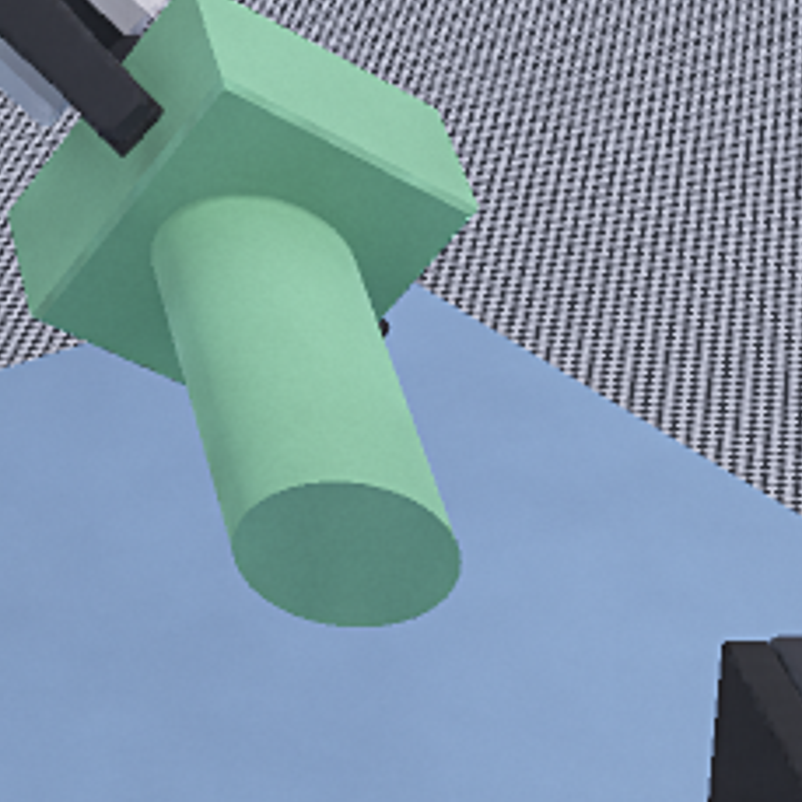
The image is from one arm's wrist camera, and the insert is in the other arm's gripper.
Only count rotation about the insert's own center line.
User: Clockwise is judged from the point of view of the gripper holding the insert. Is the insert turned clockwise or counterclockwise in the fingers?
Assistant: Clockwise
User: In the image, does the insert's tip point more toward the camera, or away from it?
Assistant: Toward
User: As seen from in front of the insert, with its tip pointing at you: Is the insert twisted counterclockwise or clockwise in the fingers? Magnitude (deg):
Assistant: 16° counterclockwise
